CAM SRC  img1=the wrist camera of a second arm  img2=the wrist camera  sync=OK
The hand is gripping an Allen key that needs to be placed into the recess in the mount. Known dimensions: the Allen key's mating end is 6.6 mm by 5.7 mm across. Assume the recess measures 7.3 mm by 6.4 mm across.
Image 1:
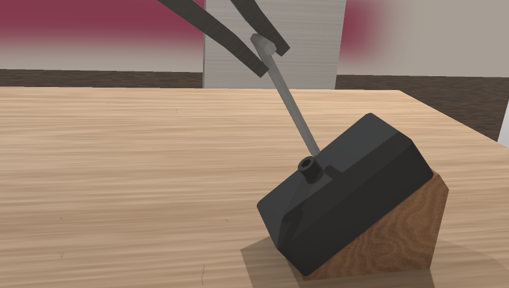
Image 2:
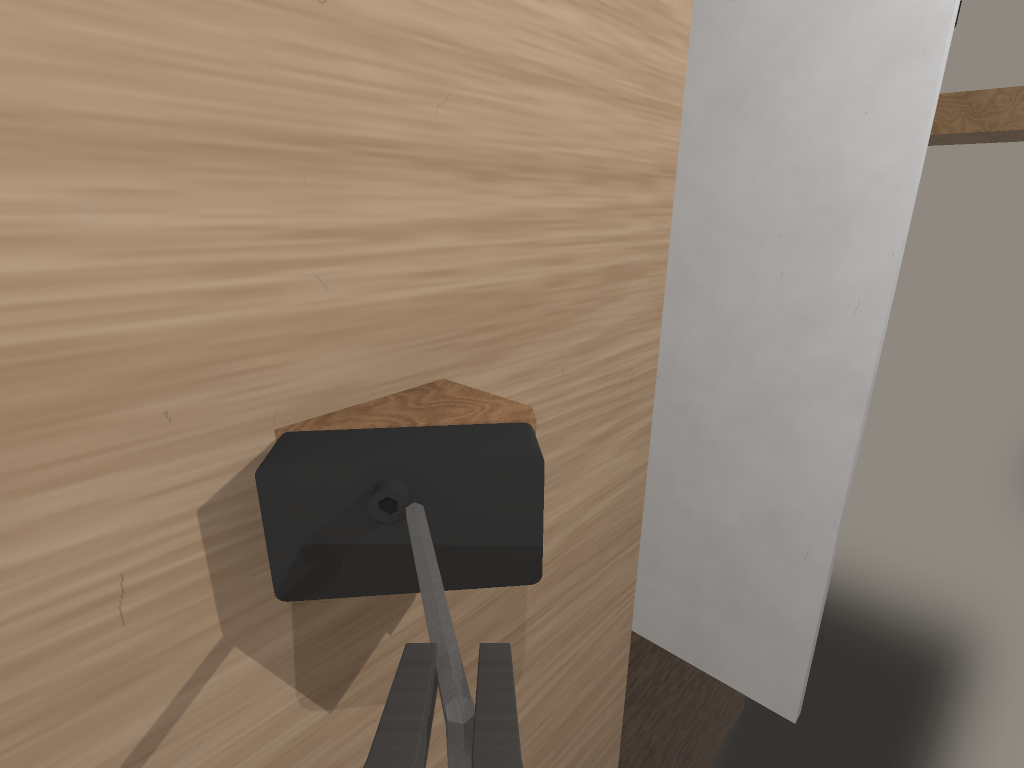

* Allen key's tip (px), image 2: (414, 510)
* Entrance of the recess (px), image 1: (305, 163)
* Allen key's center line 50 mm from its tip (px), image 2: (437, 614)
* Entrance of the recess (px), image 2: (387, 506)
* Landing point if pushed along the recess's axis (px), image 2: (414, 507)
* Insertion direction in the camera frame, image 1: [0.60, 0.68, 0.43]
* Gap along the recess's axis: 1.6 mm
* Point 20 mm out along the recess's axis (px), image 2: (380, 541)
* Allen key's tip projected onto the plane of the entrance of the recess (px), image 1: (317, 155)
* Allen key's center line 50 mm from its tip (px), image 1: (281, 86)
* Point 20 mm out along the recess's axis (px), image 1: (287, 141)
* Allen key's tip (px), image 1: (315, 153)

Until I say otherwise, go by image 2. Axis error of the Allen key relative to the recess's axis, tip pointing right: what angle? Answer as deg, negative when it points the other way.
-10

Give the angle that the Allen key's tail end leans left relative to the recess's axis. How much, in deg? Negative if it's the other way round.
-10
